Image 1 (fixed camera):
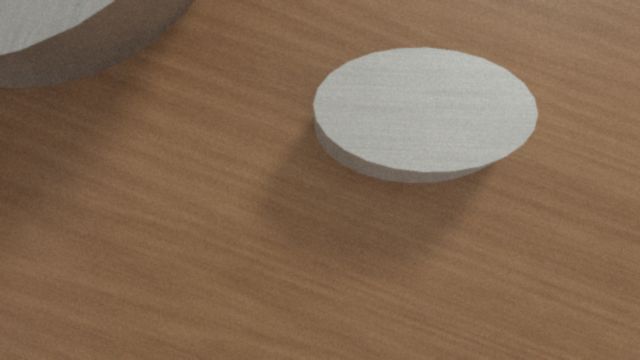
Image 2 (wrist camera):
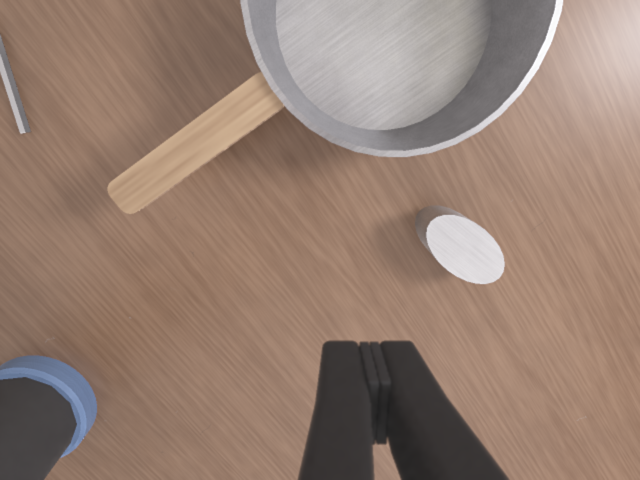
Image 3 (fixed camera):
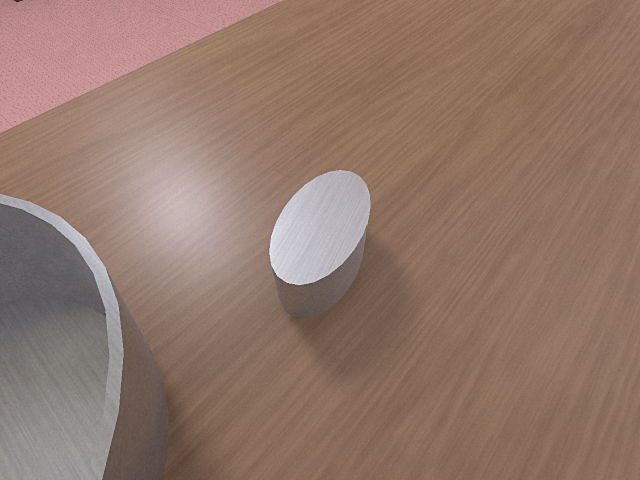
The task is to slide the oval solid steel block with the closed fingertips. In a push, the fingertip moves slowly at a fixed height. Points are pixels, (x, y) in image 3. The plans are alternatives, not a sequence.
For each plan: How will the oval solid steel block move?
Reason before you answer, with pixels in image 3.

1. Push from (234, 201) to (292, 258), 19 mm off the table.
Center of mass: (322, 242)
Looking along the push, its line passes 17 mm right of the center of mass.
Pushing on the right turns it counterclockwise.
Answer: It slides, and turns counterclockwise by about 35° (seen from above).

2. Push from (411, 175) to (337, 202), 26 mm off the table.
Center of mass: (322, 242)
Looking along the push, its line passes 11 mm right of the center of mass.
Pushing on the right turns it counterclockwise.
Answer: It slides, and turns counterclockwise by about 10° (seen from above).

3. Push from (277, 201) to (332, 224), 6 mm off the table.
Center of mass: (322, 242)
Looking along the push, its line passes 18 mm left of the center of mass.
Pushing on the left turns it clockwise.
Answer: It slides, and turns clockwise by about 40° (seen from above).

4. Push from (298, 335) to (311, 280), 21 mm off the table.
Center of mass: (322, 242)
The line of the push goes through the center of mass.
That leaves almost no lever to turn it.
Answer: It slides along with almost no turn.

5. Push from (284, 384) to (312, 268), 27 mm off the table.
Center of mass: (322, 242)
The line of the push goes through the center of mass.
That leaves almost no lever to turn it.
Answer: It slides along with almost no turn.

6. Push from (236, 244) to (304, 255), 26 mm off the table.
Center of mass: (322, 242)
Looking along the push, its line passes 15 mm right of the center of mass.
Pushing on the right turns it counterclockwise.
Answer: It slides, and turns counterclockwise by about 30° (seen from above).

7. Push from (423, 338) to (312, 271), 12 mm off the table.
Center of mass: (322, 242)
Looking along the push, its line passes 14 mm left of the center of mass.
Pushing on the left turns it clockwise.
Answer: It slides, and turns clockwise by about 35° (seen from above).

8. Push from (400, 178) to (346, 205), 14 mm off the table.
Center of mass: (322, 242)
Looking along the push, its line passes 13 mm right of the center of mass.
Pushing on the right turns it counterclockwise.
Answer: It slides, and turns counterclockwise by about 5° (seen from above).
